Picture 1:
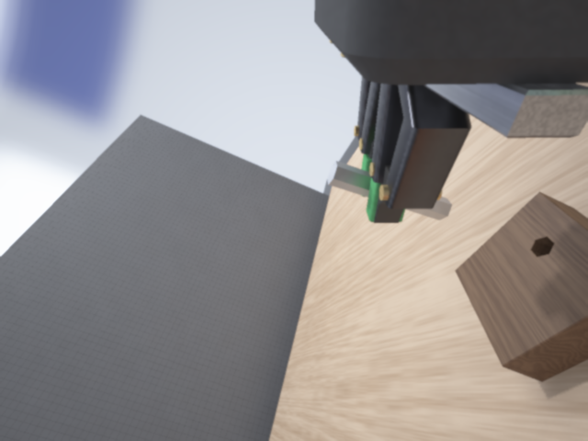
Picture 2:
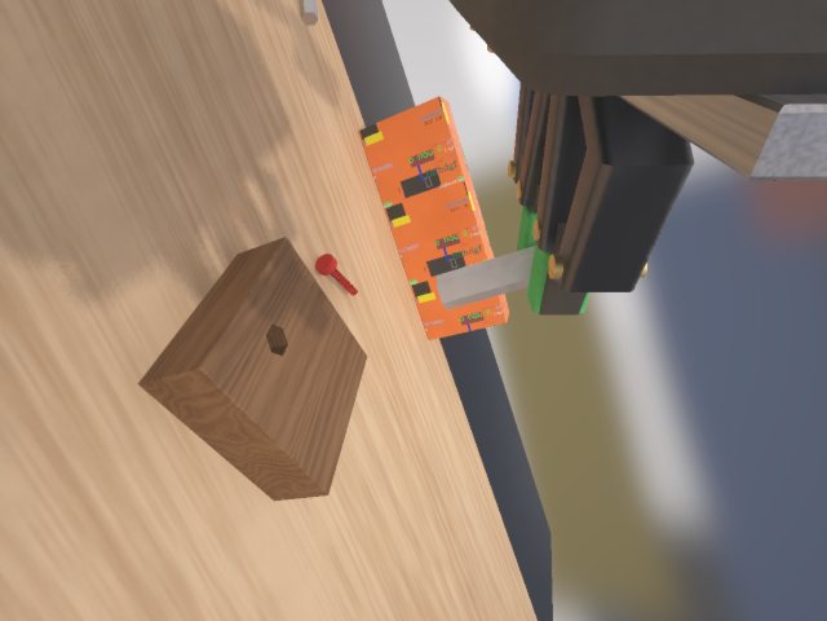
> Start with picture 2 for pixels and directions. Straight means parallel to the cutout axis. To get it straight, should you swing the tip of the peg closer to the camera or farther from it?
farther
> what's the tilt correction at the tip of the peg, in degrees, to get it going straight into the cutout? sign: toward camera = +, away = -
-7.3°
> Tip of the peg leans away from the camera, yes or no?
No
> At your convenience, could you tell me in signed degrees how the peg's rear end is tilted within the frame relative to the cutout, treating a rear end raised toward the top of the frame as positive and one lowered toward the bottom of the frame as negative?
+1.6°
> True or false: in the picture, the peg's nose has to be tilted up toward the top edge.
True
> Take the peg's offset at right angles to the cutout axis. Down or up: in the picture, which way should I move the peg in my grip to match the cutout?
down
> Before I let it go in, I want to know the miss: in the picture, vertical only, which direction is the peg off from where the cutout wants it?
Up
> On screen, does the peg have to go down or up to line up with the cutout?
Down
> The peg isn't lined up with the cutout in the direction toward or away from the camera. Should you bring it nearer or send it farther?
Nearer
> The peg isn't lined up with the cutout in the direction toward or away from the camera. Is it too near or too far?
Too far
